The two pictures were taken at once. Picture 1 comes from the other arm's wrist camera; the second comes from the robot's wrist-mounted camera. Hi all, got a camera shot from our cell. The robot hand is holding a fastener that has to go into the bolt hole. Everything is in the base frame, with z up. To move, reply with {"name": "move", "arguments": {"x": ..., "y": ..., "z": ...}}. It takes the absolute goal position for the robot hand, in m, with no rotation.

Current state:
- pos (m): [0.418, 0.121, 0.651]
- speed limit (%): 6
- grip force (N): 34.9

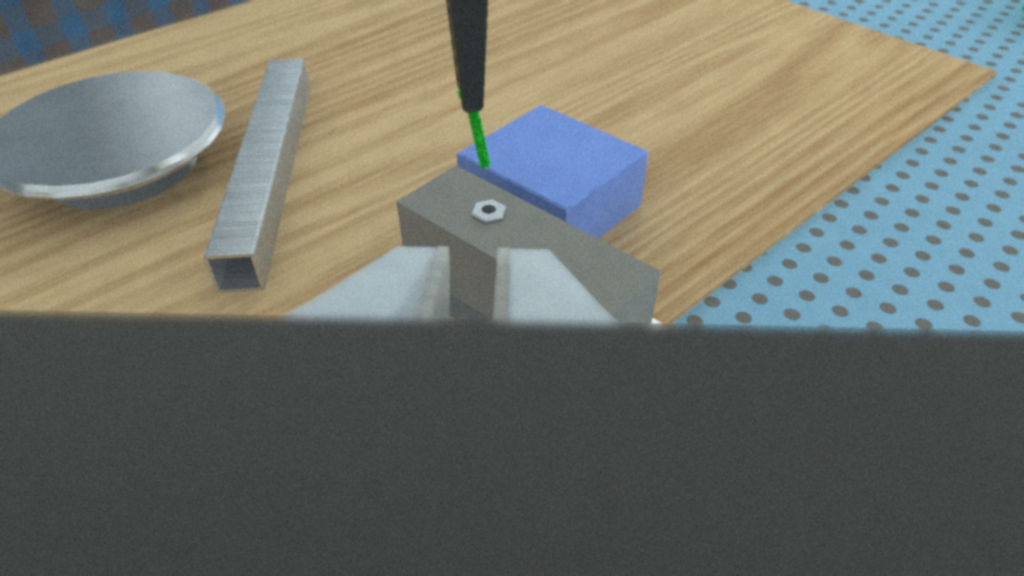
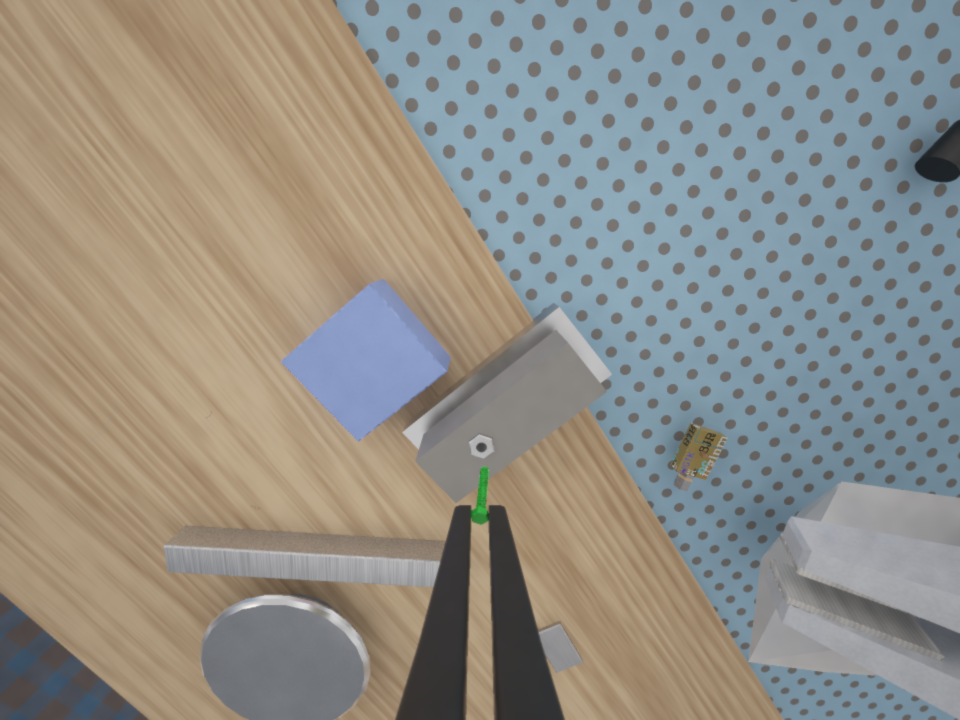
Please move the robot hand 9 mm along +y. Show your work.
Now at [0.418, 0.121, 0.651]
Move by [0.000, 0.009, 0.000]
x: 0.418 + 0.000 = 0.418
y: 0.121 + 0.009 = 0.130
z: 0.651 + 0.000 = 0.651
Final answer: {"name": "move", "arguments": {"x": 0.418, "y": 0.130, "z": 0.651}}
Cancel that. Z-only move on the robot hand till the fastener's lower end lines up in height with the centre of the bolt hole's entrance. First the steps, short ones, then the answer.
Now at [0.418, 0.121, 0.651]
Move by [0.000, 0.000, -0.015]
x: 0.418 + 0.000 = 0.418
y: 0.121 + 0.000 = 0.121
z: 0.651 - 0.015 = 0.636
Final answer: {"name": "move", "arguments": {"x": 0.418, "y": 0.121, "z": 0.636}}
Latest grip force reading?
34.9 N
